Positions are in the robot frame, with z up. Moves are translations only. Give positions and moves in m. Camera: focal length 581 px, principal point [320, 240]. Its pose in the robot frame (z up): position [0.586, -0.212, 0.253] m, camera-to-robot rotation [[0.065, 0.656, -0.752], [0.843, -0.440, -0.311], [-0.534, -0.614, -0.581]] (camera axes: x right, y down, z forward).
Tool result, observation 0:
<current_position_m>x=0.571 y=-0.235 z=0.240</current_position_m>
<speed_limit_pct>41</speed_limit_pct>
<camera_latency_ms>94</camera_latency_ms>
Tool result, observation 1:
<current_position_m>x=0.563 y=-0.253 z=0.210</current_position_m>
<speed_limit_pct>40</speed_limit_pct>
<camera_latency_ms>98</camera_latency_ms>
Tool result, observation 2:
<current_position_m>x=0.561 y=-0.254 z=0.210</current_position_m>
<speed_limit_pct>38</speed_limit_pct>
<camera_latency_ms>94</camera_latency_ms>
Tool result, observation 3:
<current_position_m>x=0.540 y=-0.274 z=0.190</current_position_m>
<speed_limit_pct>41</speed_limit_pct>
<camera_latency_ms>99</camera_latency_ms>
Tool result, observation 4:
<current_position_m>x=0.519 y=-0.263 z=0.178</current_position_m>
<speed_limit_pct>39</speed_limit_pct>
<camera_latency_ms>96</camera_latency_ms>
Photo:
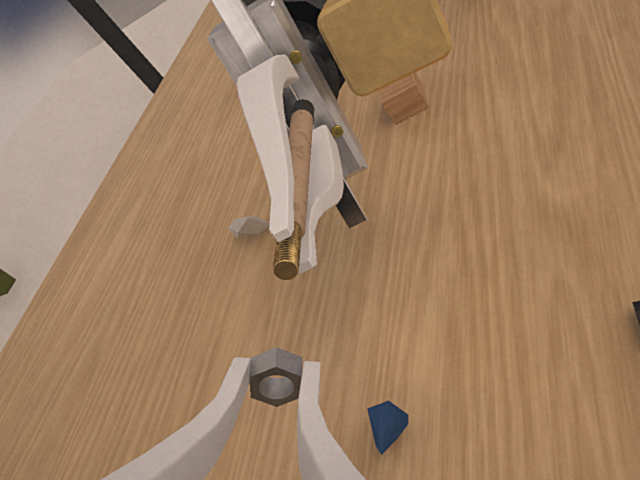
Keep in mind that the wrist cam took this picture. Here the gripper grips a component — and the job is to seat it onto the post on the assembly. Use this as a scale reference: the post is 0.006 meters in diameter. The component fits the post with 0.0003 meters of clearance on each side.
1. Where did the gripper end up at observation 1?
x=0.563 y=-0.253 z=0.210
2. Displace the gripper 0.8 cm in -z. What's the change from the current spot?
x=0.000 y=0.000 z=-0.008
